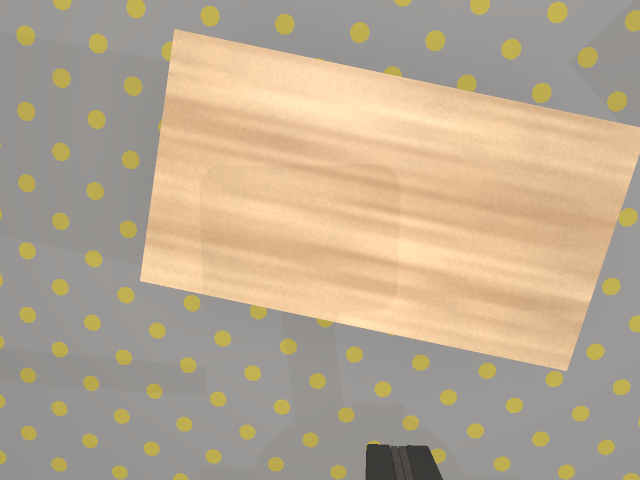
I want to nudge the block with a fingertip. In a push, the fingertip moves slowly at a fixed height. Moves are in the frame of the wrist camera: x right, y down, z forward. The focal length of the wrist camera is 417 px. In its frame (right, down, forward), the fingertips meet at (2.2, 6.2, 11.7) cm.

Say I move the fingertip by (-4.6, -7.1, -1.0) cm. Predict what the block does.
It slides, and turns clockwise by about 25° (seen from above).
